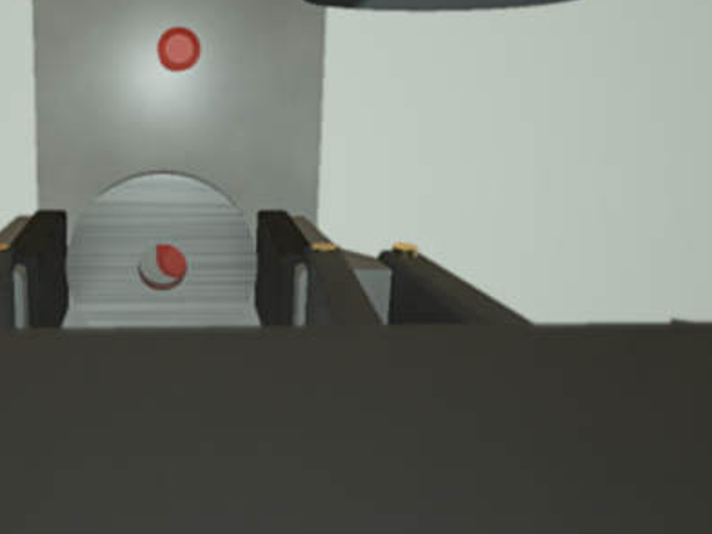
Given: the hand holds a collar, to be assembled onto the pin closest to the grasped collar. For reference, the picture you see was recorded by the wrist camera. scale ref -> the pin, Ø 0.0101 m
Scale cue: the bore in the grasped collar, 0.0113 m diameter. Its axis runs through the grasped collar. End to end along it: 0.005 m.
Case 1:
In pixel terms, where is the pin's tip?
[177, 260]
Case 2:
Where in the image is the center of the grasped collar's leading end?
[162, 260]
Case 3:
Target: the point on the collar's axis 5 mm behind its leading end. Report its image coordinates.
[162, 267]
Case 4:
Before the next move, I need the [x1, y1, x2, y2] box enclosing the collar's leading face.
[69, 170, 253, 345]
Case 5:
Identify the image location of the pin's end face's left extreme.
[164, 260]
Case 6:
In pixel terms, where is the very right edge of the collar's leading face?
[254, 256]
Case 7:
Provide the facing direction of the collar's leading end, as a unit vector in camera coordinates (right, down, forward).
[-0.07, -0.20, 0.98]
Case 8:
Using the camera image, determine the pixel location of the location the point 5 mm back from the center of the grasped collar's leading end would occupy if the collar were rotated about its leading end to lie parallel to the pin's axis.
[162, 266]
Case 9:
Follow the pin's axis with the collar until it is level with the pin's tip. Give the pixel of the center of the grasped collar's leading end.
[162, 259]
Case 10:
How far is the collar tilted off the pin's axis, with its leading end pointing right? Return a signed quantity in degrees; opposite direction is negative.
0
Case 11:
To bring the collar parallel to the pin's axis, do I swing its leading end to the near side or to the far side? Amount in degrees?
2 deg to the far side
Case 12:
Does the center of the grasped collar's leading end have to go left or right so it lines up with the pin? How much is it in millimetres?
4 mm right
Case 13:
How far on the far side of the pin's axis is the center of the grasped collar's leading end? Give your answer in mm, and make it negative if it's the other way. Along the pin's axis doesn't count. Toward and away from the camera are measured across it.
0
